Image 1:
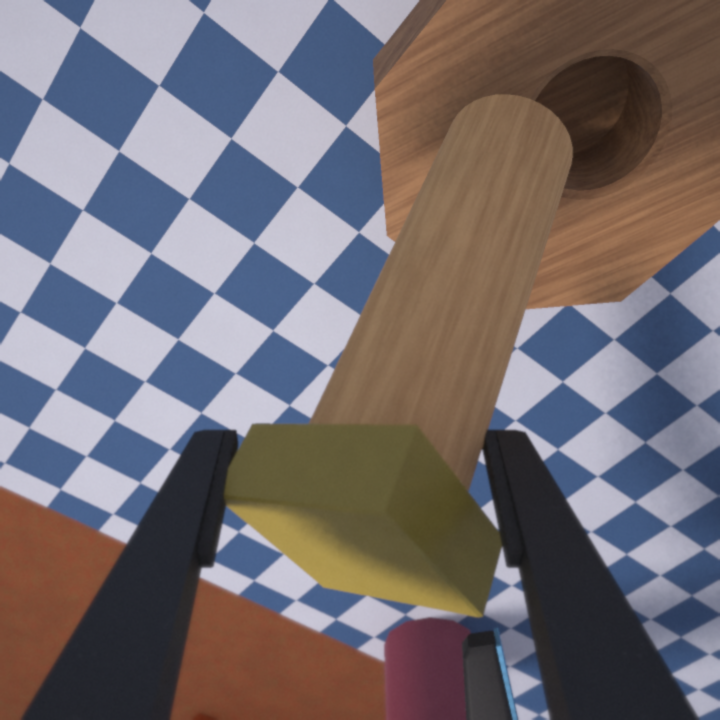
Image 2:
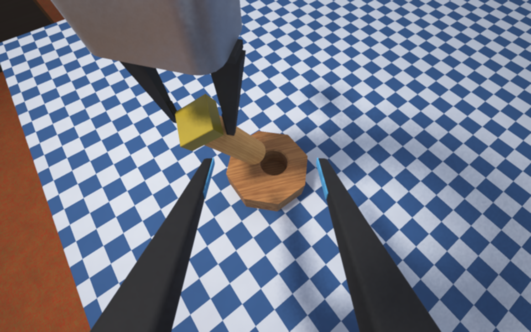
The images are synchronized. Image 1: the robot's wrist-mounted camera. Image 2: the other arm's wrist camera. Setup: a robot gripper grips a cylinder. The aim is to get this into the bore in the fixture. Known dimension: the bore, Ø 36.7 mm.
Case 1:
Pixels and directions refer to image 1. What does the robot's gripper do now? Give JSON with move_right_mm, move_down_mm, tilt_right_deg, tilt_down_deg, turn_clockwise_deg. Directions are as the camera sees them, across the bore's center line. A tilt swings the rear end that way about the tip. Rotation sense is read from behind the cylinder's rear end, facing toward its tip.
{"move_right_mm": 25.4, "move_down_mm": 0.0, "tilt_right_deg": 21, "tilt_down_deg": -19, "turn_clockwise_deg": 0}
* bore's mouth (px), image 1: [595, 129]
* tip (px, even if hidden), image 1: [510, 146]
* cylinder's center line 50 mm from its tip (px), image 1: [454, 286]
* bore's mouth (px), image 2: [273, 162]
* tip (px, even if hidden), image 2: [254, 152]
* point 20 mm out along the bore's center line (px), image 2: [274, 154]
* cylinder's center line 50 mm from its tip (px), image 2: [233, 141]
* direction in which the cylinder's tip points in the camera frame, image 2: [0.43, 0.19, 0.88]
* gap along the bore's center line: 13.7 mm
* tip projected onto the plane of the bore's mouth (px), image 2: [255, 157]
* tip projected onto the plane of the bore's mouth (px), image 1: [501, 129]
